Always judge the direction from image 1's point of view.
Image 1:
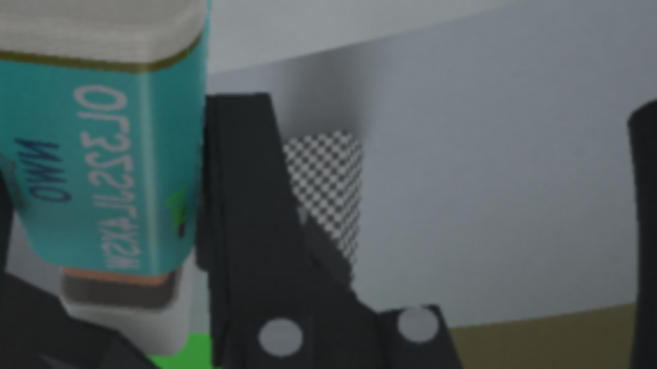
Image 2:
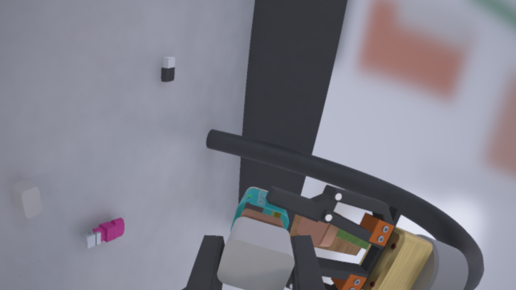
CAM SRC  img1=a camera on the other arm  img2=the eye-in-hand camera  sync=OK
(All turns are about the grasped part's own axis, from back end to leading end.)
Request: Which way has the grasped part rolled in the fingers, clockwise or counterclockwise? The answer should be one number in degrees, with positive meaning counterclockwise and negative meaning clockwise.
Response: 18
